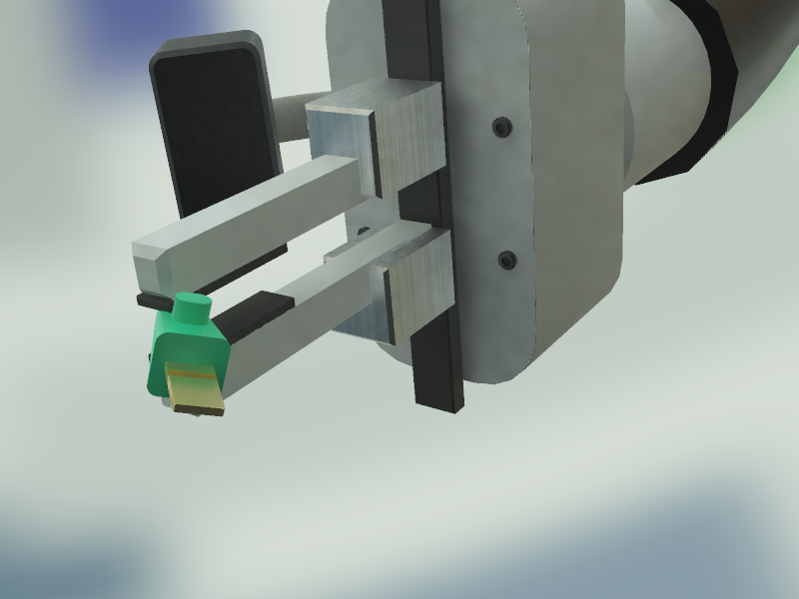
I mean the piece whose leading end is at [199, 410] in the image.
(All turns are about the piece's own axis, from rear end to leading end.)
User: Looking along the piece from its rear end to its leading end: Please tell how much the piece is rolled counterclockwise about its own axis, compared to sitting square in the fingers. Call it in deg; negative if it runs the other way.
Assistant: 20

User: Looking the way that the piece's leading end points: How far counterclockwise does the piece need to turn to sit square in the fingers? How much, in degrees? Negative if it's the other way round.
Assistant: -20
